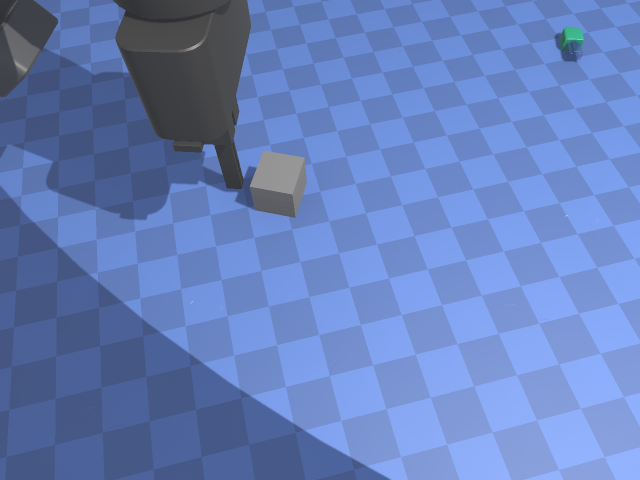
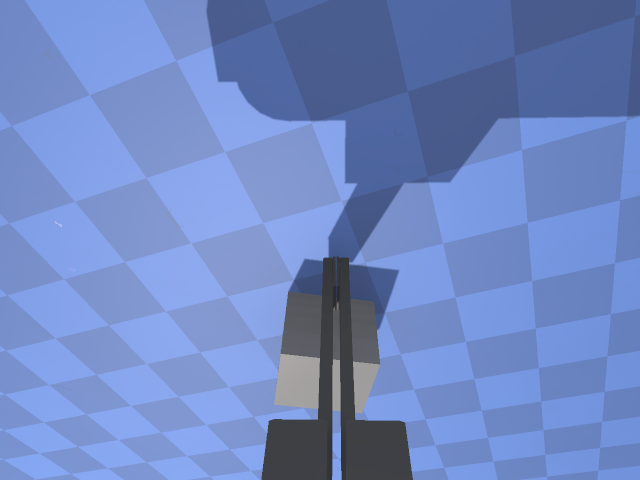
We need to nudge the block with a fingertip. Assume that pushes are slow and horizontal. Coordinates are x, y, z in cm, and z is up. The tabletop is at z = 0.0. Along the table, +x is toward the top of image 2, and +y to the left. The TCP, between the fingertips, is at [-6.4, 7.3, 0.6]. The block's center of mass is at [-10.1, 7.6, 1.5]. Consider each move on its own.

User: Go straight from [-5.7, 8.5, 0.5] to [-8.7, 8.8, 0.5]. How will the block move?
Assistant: It slides, and turns counterclockwise by about 20° (seen from above).

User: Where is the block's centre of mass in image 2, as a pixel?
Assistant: [324, 352]

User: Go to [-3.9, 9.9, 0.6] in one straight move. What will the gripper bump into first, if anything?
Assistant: Nothing

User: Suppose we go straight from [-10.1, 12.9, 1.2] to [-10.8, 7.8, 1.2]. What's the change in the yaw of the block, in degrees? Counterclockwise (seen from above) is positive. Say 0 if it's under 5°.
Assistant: 23
